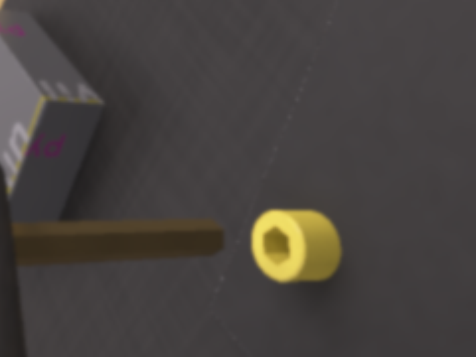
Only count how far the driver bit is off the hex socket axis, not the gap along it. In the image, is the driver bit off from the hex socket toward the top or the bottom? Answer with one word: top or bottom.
top
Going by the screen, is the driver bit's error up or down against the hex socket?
The error is up on the screen.
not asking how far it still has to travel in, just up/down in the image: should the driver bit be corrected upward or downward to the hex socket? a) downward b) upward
a
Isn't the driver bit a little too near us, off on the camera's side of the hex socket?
No
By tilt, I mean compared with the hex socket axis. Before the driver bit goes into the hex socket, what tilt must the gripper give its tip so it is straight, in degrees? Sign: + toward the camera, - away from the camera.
+5°
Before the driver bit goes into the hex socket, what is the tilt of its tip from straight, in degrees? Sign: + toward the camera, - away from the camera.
-5°
